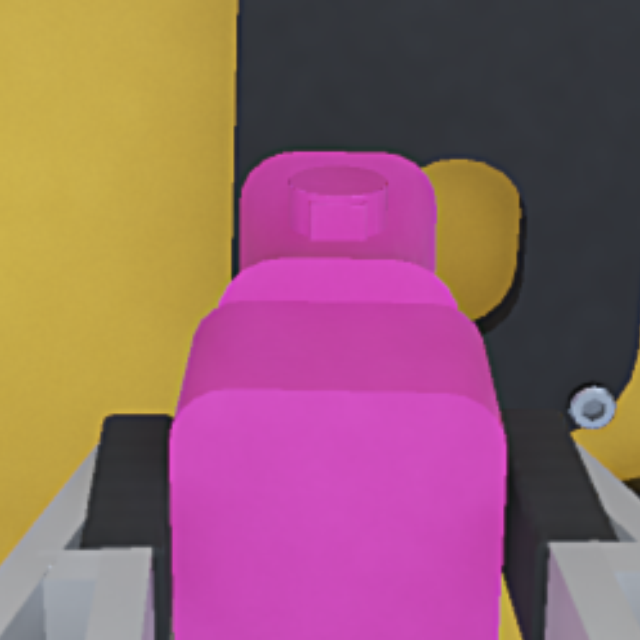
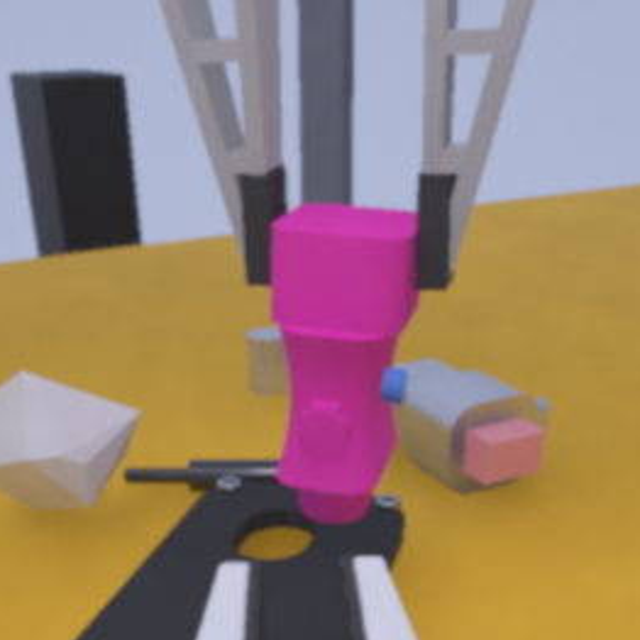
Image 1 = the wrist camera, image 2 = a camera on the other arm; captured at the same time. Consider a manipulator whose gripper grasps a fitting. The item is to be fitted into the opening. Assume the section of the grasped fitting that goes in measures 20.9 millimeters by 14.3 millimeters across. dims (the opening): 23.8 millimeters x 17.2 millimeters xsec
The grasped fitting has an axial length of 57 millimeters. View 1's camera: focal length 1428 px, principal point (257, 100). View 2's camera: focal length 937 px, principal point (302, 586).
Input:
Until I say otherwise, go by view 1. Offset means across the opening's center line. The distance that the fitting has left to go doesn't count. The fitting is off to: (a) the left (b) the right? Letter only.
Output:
a

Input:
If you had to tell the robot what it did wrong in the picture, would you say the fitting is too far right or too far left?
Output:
I'd say it's too far left.

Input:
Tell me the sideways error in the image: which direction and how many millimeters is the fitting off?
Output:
Left, 14 mm

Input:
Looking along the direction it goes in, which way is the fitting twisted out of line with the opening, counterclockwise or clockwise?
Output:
It's twisted 1.9° counterclockwise out of line.

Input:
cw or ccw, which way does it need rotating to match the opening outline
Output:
cw

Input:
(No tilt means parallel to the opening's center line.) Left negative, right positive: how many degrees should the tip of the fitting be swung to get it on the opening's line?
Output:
-2.7°

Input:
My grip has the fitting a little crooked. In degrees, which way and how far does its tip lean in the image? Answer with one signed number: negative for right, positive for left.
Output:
-2.7°

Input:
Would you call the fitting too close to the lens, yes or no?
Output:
Yes

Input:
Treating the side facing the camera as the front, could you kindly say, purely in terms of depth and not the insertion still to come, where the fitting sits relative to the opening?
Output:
In front of it

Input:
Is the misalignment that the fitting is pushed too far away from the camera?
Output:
No
